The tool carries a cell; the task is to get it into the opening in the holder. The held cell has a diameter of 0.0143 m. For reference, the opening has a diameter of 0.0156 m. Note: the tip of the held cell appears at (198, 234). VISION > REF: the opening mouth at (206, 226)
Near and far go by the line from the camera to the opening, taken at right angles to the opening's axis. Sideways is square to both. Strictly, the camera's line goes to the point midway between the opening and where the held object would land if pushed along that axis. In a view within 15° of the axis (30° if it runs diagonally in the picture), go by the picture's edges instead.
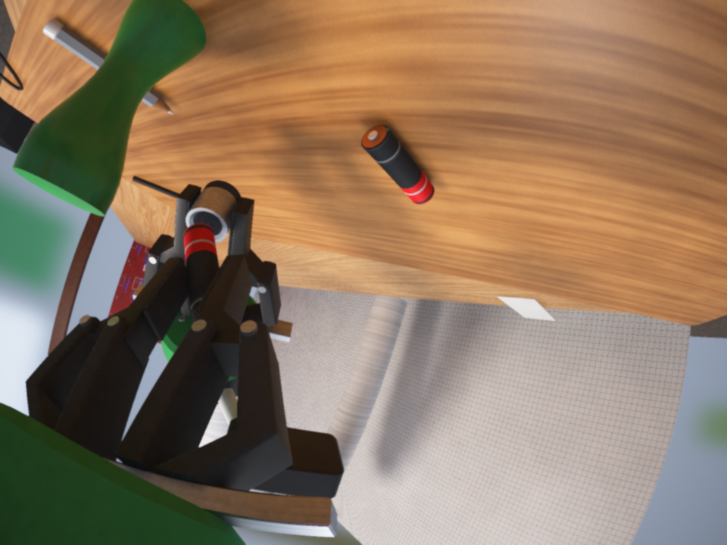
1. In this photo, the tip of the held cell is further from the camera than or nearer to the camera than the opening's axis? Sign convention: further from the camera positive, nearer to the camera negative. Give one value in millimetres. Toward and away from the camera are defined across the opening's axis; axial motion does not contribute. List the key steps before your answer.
Tip at (198, 234), opening at (206, 226)
Gap along the axis ≈ 8.1 mm
Pushed straight in, it lands at (204, 222)
Its miss has a component of 2.3 px nearer to the camera
Scale that way ≈ 1.43 px/mm
Offset = 2.3 / 1.43 = 1.6 mm
Final answer: -1.6
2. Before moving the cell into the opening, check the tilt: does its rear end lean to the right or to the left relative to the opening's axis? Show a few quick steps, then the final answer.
Tip at (198, 234)
20 mm back along its center line: (202, 268)
If it were straight, that would be at (182, 266)
The difference has a component of 19.2 px to the right
At about 2.32 px/mm, that's 19.2 / 2.32 = 8.3 mm
Its rear end leans asin(8.3 / 20) = 25° that way, so its tip points to the left
Final answer: right
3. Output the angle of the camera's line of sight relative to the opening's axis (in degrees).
48
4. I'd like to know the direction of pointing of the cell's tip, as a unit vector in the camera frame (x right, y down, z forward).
[-0.38, -0.77, 0.51]
